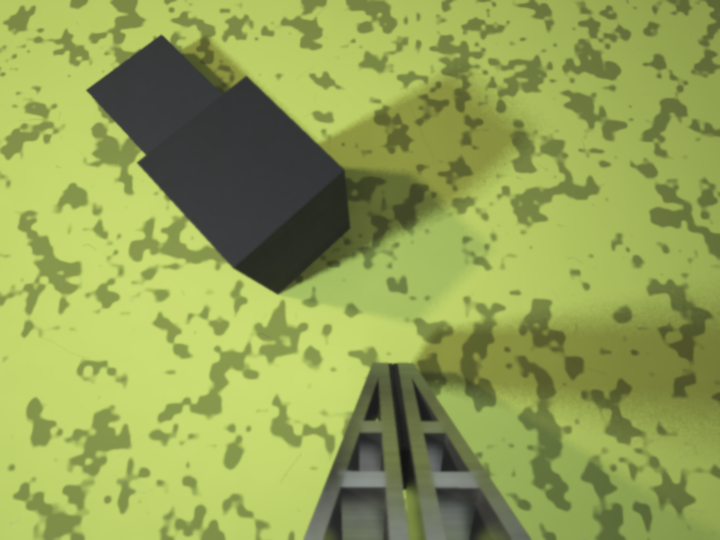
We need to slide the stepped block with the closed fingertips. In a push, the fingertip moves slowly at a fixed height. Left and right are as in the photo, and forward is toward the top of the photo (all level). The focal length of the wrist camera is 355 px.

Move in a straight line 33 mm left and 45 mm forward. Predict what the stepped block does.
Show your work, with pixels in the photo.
The push goes from (392, 380) to (295, 248).
In the photo, it goes mostly up.
The center of mass is at (239, 177). Projected to the push's height, it's at (245, 186).
The push's line passes through the center of mass.
Pushing up, through the center of mass, slides it with almost no turn.
Answer: It slides along with almost no turn.

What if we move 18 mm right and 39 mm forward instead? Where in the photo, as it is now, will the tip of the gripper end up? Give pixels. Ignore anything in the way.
(441, 264)
